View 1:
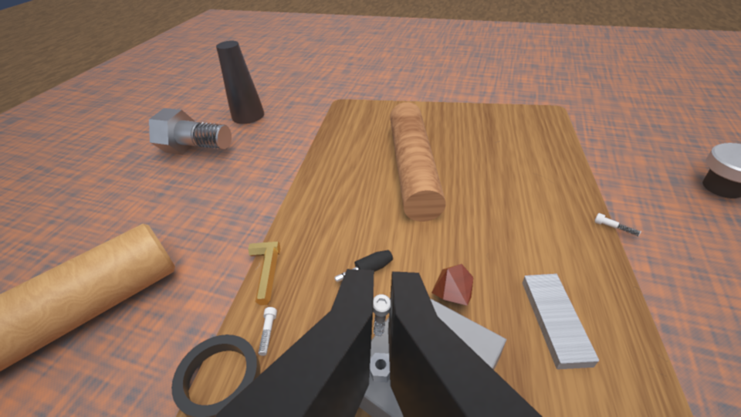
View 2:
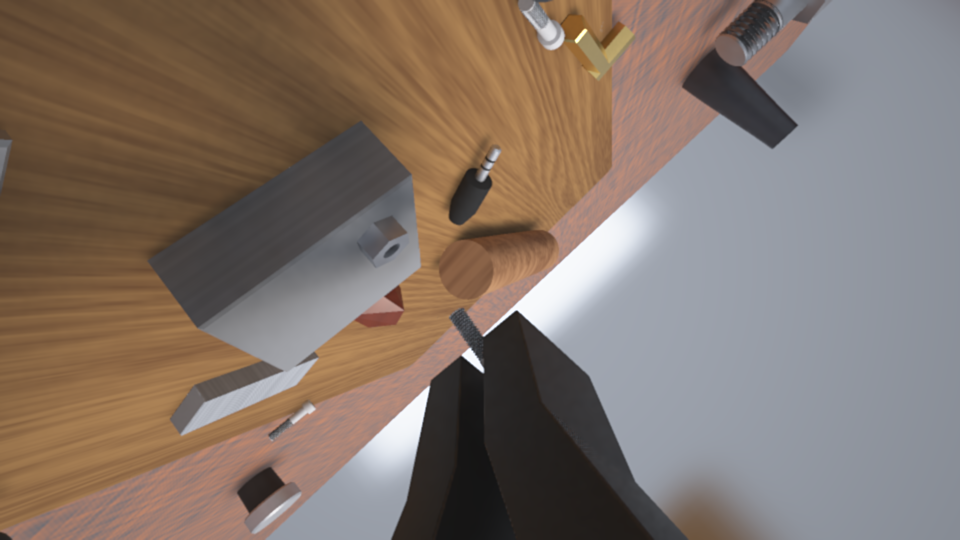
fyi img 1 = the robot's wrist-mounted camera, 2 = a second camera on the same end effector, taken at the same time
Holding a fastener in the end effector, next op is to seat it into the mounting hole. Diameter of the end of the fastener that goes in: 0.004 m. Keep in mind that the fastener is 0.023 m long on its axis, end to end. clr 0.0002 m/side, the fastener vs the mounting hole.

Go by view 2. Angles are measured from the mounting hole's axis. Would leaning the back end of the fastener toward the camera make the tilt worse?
Yes

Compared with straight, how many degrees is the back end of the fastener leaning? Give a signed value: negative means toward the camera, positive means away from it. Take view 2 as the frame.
-4°

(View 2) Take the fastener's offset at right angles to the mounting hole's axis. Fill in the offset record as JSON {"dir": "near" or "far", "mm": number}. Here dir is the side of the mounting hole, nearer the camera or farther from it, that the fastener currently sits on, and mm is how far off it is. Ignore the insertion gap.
{"dir": "far", "mm": 3}

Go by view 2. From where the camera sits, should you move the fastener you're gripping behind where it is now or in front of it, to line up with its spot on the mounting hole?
In front

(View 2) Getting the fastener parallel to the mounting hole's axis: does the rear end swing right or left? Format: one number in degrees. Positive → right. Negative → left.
7

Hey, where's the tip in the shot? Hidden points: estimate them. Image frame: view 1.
[378, 331]

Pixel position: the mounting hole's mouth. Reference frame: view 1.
[380, 364]

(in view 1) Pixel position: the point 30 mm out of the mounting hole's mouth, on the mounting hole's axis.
[377, 324]

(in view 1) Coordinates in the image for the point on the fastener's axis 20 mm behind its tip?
[381, 307]

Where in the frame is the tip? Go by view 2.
[456, 312]

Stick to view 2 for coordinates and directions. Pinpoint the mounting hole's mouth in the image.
[391, 250]

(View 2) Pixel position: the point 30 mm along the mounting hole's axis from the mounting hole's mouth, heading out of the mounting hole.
[485, 356]

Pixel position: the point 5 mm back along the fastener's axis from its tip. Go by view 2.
[469, 331]

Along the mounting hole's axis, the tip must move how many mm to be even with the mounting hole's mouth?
19 mm

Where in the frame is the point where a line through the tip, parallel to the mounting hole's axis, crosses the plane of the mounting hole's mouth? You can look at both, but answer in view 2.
[400, 250]

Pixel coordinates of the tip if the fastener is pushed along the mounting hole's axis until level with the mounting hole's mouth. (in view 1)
[380, 356]
